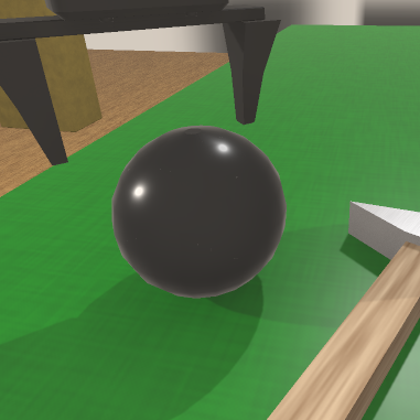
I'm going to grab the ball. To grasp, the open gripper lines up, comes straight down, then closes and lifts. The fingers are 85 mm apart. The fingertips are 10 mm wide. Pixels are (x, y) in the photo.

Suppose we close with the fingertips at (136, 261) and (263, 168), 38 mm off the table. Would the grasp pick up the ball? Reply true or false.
true
